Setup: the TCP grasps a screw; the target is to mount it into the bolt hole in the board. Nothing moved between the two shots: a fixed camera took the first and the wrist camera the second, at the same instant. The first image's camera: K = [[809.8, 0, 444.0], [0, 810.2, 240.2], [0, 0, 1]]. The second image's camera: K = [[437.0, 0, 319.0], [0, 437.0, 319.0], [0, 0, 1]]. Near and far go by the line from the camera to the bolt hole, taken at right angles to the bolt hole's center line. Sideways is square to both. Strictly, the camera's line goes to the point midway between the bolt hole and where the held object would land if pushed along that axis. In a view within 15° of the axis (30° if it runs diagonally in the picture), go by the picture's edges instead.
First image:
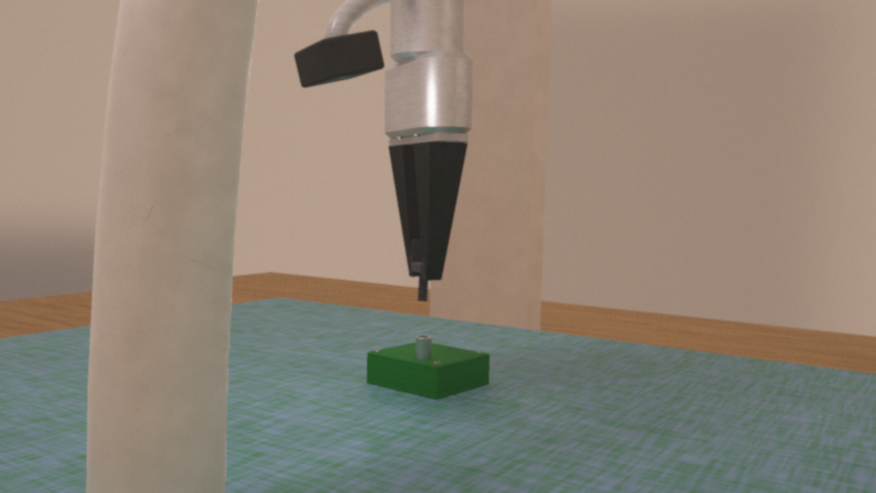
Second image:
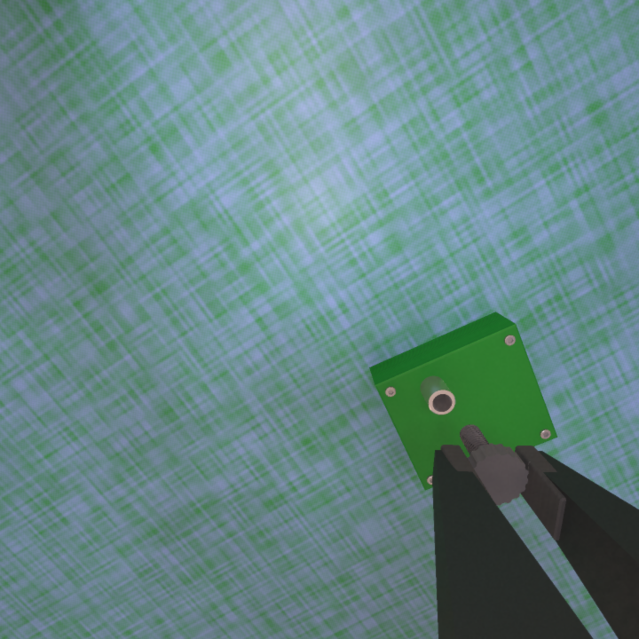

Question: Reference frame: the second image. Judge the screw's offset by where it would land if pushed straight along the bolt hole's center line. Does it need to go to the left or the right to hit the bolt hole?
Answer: left

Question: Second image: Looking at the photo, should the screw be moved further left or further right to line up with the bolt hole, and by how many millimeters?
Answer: Further left, 3 mm

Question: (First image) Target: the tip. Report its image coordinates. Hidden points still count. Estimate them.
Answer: x=422, y=300

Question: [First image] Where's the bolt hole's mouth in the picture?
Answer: x=423, y=336

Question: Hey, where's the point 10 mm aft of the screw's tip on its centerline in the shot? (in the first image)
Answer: x=423, y=287

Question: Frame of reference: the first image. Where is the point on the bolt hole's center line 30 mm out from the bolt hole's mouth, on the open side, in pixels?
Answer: x=424, y=296

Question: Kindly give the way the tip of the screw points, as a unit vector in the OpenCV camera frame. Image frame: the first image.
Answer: [-0.05, 1.00, 0.07]

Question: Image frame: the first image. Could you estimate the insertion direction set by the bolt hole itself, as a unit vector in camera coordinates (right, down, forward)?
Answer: [-0.03, 1.00, 0.07]

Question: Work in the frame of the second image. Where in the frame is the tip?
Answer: x=469, y=433

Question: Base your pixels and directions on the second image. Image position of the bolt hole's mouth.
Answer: x=442, y=403

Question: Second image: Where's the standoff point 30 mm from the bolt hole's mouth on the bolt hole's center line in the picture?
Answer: x=464, y=438

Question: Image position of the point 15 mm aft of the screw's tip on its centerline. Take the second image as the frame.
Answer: x=483, y=456

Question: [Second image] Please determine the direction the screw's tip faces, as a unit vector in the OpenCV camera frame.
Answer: [0.00, -0.28, 0.96]

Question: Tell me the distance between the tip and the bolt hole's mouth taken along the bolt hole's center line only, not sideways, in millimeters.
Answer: 27

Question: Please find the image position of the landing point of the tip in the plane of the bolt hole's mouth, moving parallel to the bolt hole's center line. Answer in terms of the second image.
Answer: x=449, y=402

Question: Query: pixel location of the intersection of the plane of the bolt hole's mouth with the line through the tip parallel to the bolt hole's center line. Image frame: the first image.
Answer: x=421, y=336
